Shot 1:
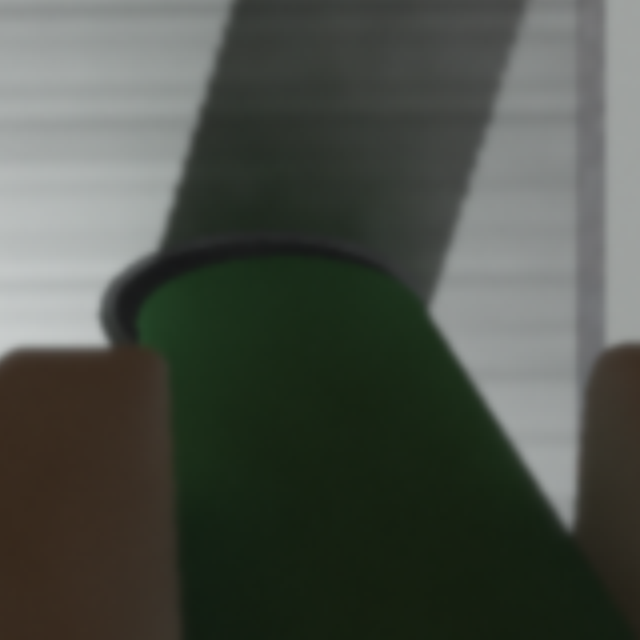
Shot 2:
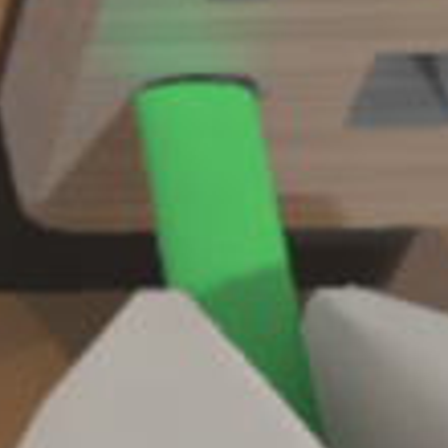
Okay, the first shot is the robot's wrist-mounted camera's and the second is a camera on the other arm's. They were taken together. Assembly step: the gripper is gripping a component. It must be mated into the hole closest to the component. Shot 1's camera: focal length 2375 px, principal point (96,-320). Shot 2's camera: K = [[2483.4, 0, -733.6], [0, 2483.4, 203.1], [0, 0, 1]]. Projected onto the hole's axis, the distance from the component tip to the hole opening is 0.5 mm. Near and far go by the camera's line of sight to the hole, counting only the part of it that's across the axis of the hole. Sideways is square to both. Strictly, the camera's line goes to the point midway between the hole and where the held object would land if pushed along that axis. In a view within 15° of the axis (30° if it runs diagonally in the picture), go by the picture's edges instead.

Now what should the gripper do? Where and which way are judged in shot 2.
Tilt the component's back end 4 degrees to the right and 6 degrees toward the viewer, pivoting on its leading end. Move the component 0.6 mm to the right. Then slide it straight in.
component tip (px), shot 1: (283,320)
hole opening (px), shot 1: (263,312)
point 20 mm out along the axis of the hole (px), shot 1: (302,537)
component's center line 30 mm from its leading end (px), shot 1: (381,585)
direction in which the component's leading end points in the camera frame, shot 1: [-0.01, 0.04, 1.00]
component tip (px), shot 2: (192,97)
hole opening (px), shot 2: (198,94)
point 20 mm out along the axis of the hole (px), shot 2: (245,259)
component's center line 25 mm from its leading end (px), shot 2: (236,323)
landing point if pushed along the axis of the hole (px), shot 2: (191,93)
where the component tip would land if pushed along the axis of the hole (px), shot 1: (282,316)
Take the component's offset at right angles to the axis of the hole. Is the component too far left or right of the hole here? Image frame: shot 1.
right
